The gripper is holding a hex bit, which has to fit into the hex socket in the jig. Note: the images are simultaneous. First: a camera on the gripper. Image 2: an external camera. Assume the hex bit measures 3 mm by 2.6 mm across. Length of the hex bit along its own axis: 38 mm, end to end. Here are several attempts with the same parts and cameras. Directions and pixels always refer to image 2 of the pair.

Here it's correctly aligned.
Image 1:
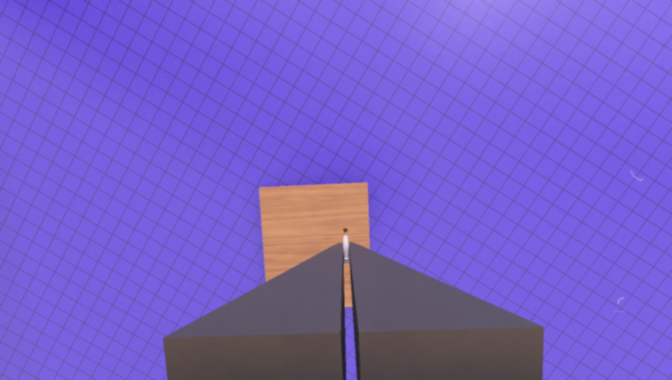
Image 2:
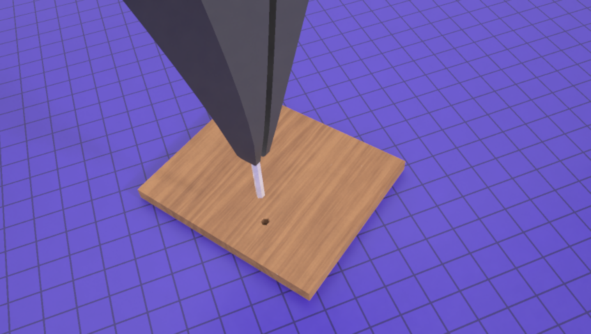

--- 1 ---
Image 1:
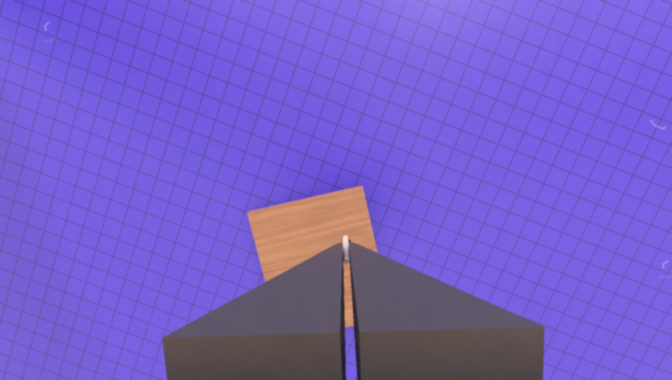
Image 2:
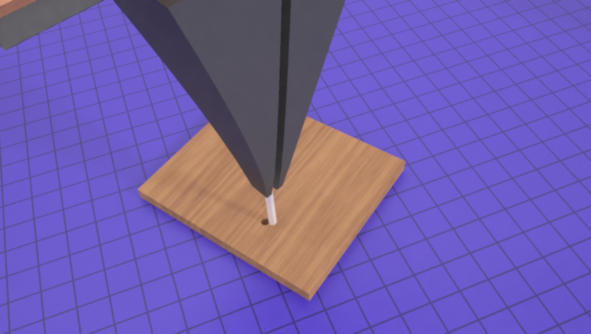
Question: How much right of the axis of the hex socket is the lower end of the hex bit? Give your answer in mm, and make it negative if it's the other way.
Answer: +2.9
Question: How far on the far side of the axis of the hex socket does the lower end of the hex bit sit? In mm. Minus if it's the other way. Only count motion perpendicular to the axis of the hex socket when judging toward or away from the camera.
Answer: -1.5
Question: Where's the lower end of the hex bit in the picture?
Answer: (272, 222)

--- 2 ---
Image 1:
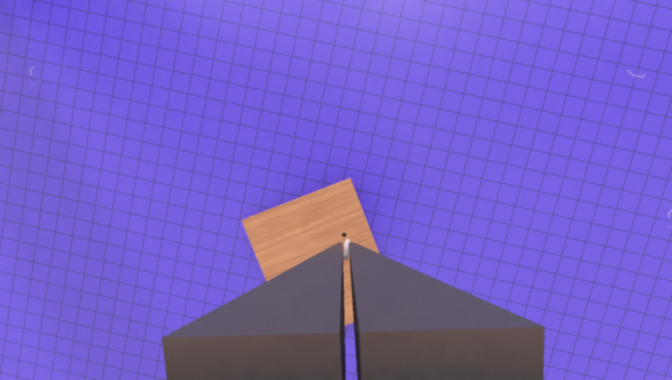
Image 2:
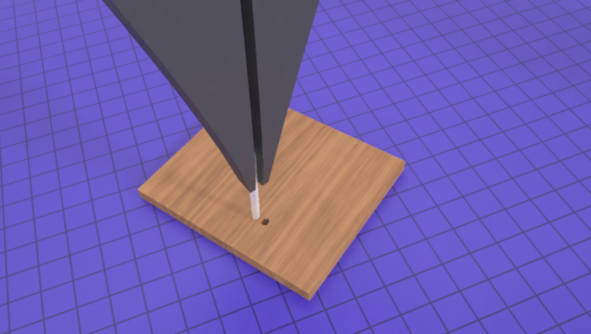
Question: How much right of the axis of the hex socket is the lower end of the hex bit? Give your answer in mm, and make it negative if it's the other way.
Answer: -3.0
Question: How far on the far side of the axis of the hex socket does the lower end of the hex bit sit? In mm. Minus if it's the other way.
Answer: +2.1
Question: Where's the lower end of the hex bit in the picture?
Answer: (256, 216)

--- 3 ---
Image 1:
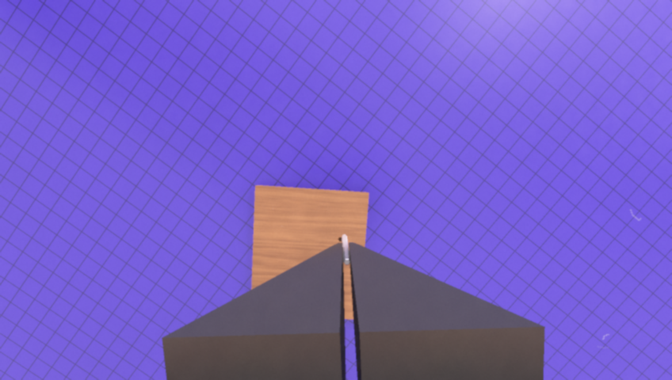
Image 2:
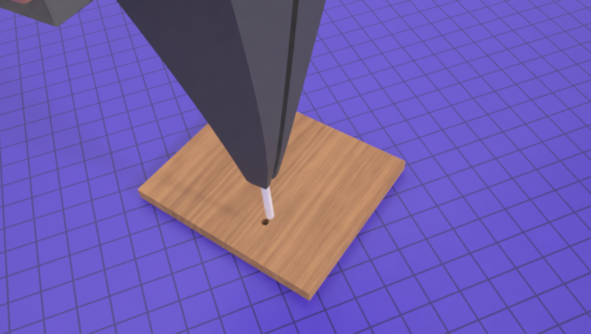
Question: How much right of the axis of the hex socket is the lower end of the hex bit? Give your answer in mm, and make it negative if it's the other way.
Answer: +2.2
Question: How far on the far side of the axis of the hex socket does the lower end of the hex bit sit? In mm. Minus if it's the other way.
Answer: -4.6
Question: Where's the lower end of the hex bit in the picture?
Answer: (270, 216)
